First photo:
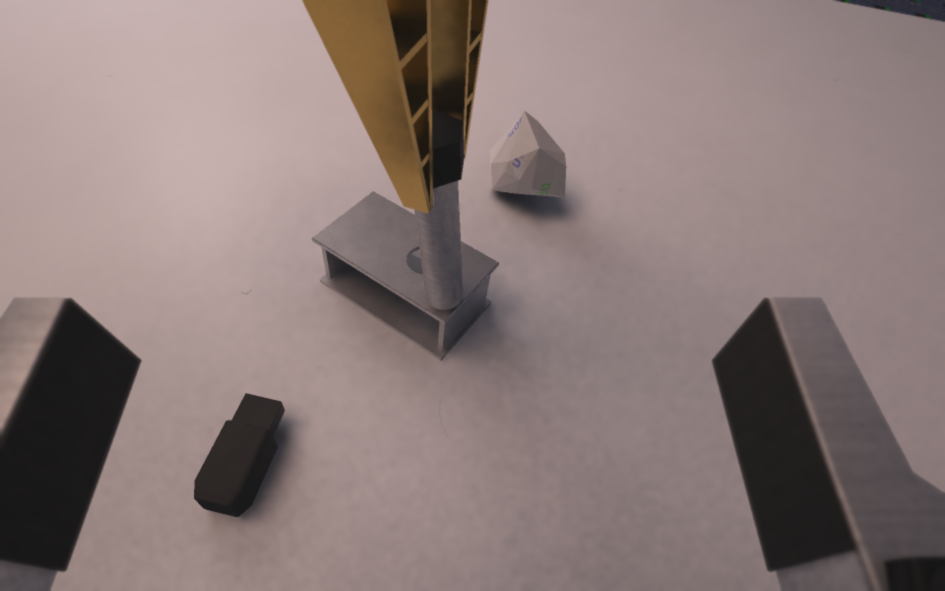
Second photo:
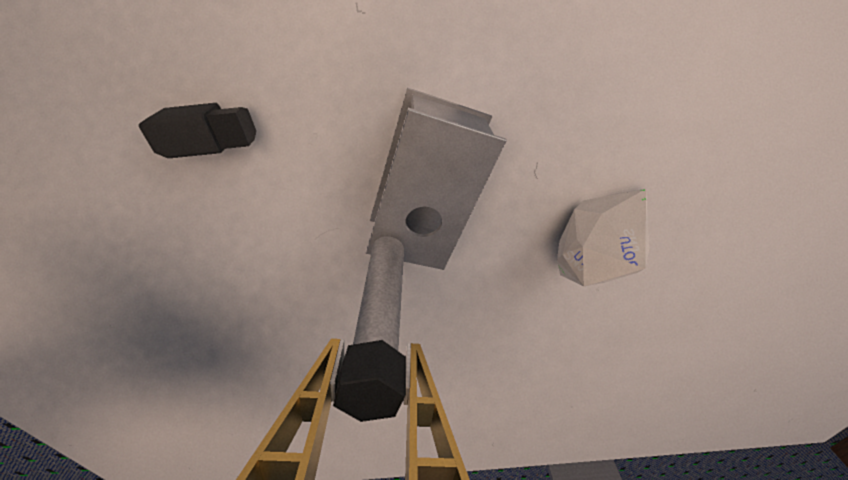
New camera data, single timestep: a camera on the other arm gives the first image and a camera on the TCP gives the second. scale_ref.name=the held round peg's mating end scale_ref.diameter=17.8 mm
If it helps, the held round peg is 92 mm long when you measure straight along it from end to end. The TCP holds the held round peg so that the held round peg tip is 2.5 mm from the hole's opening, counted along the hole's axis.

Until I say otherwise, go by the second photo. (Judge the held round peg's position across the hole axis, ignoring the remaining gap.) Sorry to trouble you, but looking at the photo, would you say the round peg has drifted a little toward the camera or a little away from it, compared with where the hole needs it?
away

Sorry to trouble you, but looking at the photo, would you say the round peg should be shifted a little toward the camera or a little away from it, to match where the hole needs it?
toward

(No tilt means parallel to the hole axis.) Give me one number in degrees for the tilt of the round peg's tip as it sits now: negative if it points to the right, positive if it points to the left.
-2°

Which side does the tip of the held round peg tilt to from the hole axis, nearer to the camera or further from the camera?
Further

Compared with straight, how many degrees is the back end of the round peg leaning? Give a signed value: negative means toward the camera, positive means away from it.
-6°

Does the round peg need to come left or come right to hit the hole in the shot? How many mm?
Right, 19.7 mm
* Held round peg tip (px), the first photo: x=444, y=294
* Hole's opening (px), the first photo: x=425, y=260
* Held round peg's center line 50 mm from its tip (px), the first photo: x=437, y=218
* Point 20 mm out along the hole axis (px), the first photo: x=427, y=231
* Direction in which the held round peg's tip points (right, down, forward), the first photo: [0.02, 0.61, 0.79]
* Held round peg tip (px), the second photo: x=388, y=250
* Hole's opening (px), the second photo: x=423, y=222
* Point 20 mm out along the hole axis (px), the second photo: x=425, y=245
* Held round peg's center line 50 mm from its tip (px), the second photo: x=380, y=313
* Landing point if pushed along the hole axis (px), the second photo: x=388, y=247
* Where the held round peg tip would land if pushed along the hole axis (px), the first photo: x=444, y=298

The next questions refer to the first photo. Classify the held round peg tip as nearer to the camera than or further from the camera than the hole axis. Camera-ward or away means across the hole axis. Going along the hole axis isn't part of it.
Nearer

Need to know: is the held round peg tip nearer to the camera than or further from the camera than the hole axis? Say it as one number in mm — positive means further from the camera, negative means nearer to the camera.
-23.7

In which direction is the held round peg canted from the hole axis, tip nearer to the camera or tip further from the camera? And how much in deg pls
0°
